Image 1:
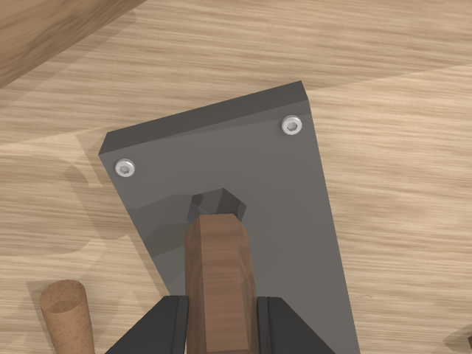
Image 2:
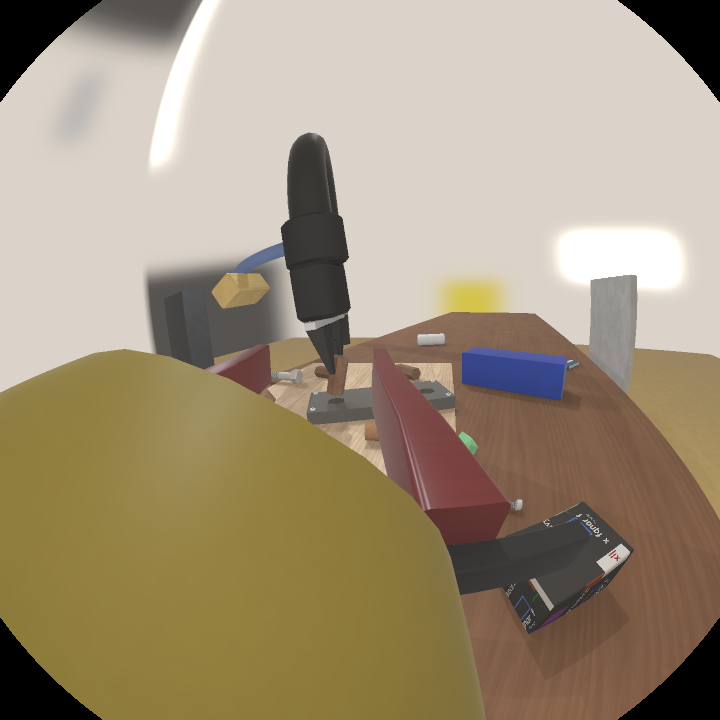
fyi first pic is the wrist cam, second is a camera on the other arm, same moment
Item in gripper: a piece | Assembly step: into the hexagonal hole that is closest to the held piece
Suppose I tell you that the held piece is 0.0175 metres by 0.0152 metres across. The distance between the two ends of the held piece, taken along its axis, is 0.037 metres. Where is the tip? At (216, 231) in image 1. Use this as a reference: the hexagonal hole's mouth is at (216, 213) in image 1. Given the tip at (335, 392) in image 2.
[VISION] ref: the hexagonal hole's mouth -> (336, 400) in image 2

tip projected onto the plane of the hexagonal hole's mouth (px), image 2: (336, 400)

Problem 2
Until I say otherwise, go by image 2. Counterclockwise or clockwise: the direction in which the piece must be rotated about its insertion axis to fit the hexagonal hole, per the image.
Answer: counterclockwise

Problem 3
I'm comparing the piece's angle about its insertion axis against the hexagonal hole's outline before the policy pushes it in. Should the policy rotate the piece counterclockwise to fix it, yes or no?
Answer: Yes.
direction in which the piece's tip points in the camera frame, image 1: [-0.09, -0.73, 0.68]
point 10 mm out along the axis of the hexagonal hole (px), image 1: (216, 235)
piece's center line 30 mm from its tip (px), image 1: (224, 336)

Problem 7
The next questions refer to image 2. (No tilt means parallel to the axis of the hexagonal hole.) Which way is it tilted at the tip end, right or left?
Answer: left

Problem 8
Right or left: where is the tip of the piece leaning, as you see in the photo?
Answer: left

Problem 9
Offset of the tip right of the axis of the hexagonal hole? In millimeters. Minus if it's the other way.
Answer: 0
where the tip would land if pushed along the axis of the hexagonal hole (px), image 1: (216, 212)
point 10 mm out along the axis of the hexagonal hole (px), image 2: (335, 391)
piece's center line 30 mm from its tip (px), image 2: (339, 363)
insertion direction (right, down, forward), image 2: [0.07, 0.97, 0.22]

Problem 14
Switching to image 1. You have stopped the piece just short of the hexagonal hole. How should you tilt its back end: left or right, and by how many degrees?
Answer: Left, 4°

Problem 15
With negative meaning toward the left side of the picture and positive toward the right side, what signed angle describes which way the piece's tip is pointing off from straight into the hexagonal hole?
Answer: -4°

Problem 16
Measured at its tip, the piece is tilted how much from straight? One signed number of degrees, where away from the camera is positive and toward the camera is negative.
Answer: -13°

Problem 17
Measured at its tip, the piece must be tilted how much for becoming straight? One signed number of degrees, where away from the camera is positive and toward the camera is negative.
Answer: +13°
